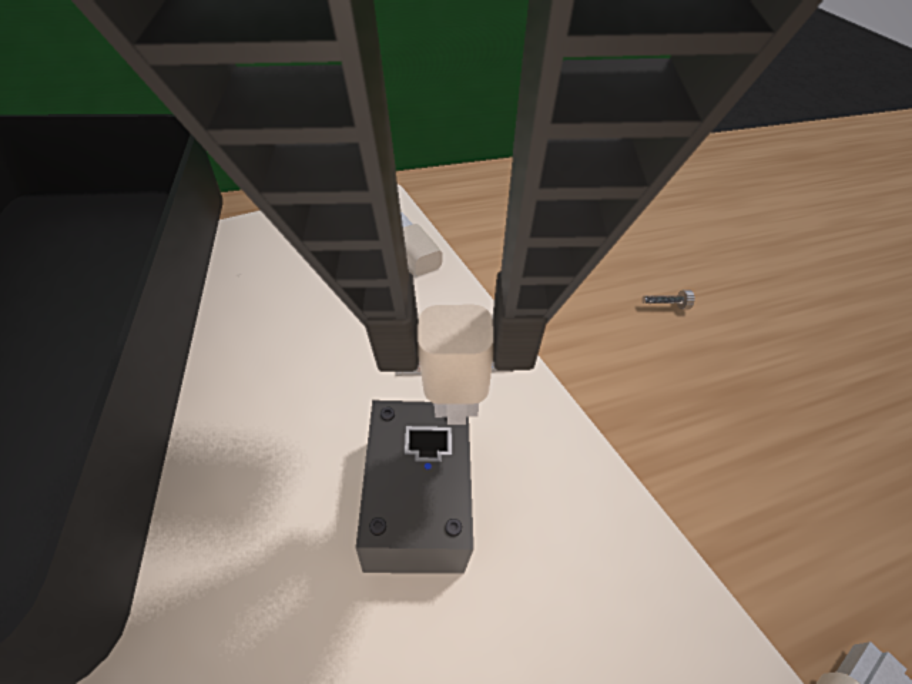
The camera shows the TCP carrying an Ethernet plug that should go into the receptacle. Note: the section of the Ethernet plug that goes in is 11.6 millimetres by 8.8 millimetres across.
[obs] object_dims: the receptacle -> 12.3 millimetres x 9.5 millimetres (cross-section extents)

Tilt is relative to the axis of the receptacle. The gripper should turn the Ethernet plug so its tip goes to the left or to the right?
So the tip goes to the left.
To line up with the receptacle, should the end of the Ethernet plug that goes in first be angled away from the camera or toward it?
toward
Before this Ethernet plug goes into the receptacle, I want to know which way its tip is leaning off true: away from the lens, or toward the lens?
Away from the lens
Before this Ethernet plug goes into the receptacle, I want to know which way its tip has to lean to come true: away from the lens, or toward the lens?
Toward the lens
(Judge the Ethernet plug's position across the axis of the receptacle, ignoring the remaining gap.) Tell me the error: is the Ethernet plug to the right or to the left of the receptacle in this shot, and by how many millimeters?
To the right, 7 millimeters
